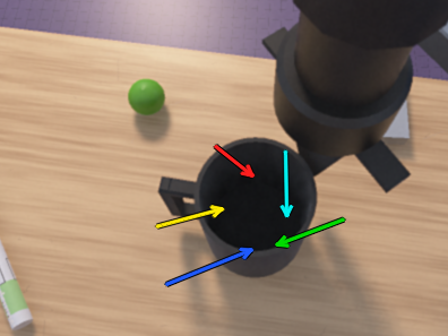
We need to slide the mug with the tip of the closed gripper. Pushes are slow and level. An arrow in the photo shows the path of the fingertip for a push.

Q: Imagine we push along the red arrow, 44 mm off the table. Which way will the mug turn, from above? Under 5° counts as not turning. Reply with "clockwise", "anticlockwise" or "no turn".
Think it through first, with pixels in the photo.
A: The push goes from (216, 146) to (252, 175).
In the photo, it goes mostly right.
The center of mass is at (247, 213).
The push's line passes above the center of mass.
Pushing right, above the center of mass, turns it clockwise.
Answer: clockwise
